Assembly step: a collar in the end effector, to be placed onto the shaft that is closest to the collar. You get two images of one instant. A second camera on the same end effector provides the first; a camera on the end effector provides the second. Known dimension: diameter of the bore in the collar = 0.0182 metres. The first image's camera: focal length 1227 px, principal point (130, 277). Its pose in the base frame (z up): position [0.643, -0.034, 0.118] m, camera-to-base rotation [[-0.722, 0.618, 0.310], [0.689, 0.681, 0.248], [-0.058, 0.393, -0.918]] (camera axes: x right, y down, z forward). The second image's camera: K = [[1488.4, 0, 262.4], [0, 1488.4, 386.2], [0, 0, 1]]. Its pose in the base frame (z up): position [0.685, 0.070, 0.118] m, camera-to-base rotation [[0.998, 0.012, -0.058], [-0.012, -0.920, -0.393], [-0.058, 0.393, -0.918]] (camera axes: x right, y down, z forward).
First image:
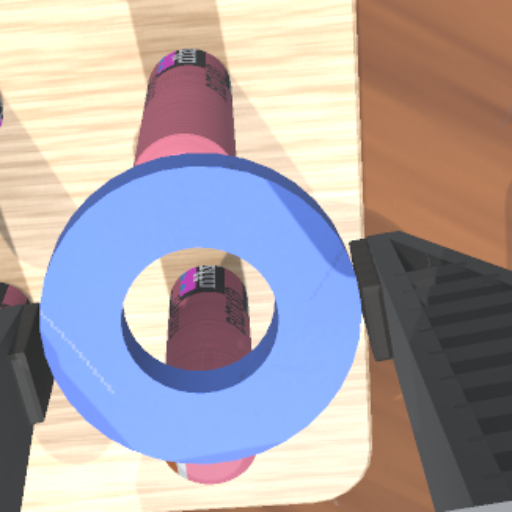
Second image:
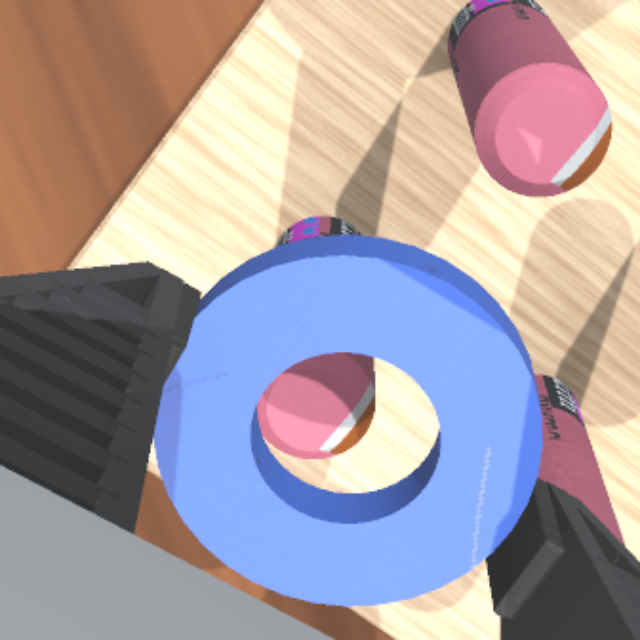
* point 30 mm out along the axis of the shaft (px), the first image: (179, 280)

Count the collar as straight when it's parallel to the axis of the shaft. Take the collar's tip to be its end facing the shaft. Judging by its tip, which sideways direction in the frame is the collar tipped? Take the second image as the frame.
Right

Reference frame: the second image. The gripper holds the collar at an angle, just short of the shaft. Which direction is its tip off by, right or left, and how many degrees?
Right, 2.8 degrees
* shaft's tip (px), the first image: (184, 190)
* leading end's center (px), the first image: (198, 302)
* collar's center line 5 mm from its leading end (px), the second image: (345, 434)
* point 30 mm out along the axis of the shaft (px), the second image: (303, 541)
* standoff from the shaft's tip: 17.2 mm
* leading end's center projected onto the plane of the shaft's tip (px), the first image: (199, 249)
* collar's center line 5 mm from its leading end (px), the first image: (199, 317)
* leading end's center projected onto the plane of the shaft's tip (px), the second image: (349, 348)
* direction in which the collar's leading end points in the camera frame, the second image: [0.11, -0.41, 0.91]
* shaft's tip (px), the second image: (312, 410)
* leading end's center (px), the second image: (348, 412)

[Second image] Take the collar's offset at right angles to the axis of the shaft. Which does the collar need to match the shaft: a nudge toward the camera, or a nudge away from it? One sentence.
It needs a nudge away from the camera.

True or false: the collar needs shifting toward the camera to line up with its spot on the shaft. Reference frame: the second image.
False
